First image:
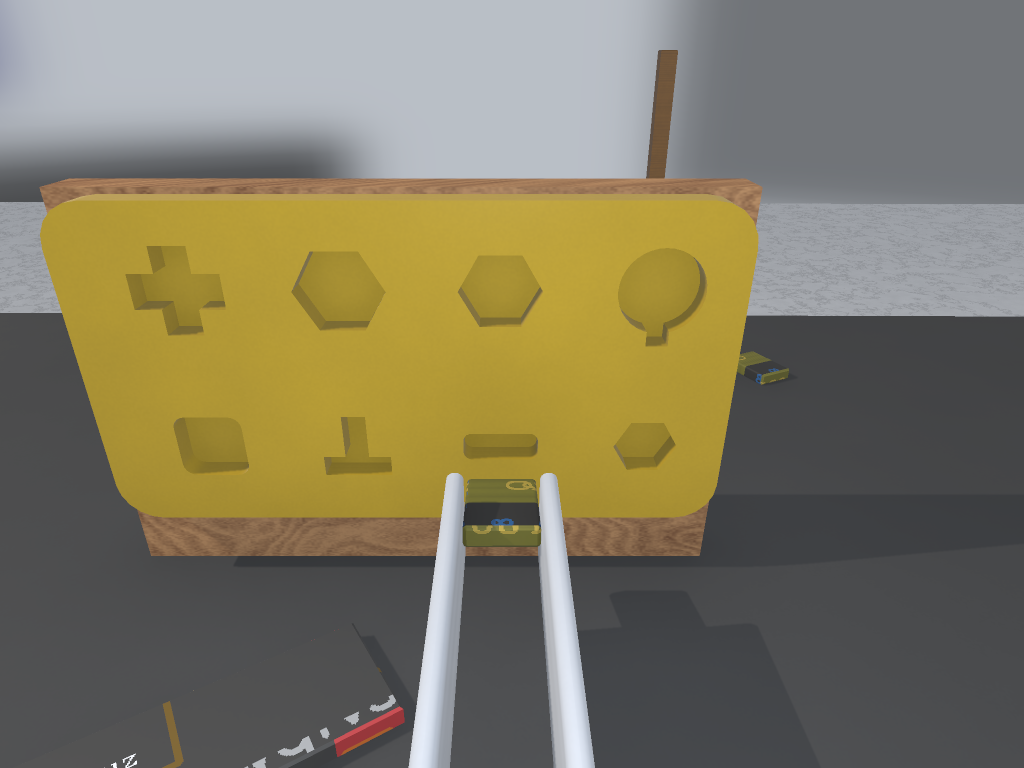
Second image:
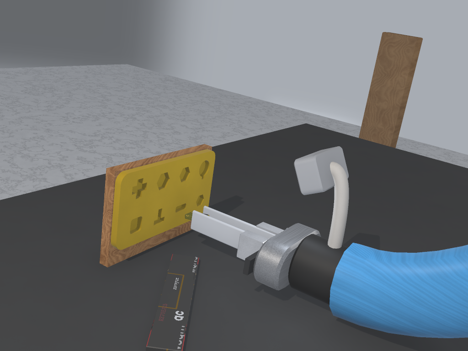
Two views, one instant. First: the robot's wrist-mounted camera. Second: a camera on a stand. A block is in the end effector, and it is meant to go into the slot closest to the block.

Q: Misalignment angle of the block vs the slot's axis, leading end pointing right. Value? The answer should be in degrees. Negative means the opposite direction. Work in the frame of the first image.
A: 0

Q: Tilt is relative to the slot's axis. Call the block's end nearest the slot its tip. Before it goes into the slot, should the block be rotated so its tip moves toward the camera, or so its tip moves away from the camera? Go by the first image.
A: It should be rotated so its tip moves toward the camera.

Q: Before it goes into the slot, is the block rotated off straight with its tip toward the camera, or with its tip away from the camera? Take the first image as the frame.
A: It's rotated with its tip away from the camera.

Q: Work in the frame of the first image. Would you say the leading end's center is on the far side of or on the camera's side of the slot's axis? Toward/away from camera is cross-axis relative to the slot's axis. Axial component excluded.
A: far side

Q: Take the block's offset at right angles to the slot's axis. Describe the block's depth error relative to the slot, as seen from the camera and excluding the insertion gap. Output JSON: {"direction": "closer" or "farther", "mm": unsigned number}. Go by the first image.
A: {"direction": "farther", "mm": 4.2}
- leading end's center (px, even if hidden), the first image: (501, 487)
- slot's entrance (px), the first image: (500, 446)
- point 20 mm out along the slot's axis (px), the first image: (500, 491)
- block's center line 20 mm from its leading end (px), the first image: (501, 528)
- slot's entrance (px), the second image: (180, 208)
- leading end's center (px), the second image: (188, 214)
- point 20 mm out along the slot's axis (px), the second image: (194, 213)
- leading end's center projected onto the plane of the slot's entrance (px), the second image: (180, 211)
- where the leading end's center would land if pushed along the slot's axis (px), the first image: (501, 460)

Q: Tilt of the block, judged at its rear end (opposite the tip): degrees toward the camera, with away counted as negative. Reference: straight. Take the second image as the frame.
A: 3°
